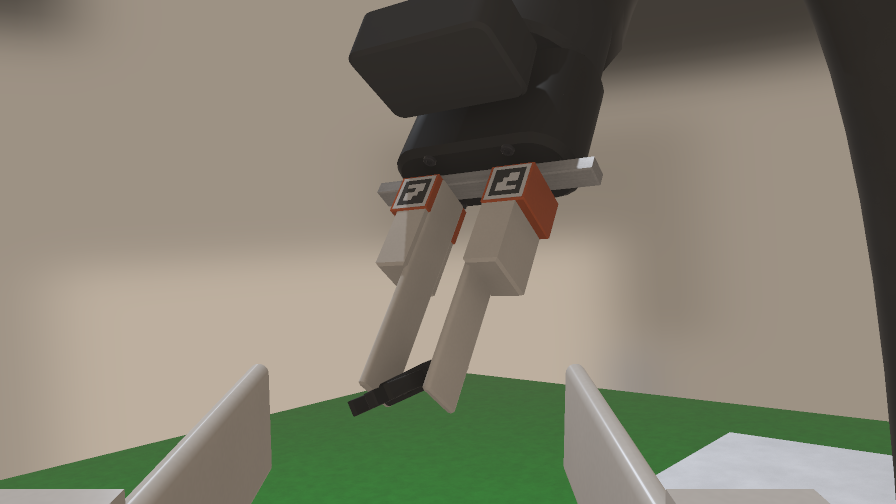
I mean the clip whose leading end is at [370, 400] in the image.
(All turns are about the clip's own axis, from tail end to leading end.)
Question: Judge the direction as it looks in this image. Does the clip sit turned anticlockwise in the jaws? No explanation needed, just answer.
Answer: Yes
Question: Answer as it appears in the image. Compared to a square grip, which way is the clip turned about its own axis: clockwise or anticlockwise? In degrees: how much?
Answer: 24° anticlockwise
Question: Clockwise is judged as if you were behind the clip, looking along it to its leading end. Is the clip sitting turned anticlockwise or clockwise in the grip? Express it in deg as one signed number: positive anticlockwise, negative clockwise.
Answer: -24
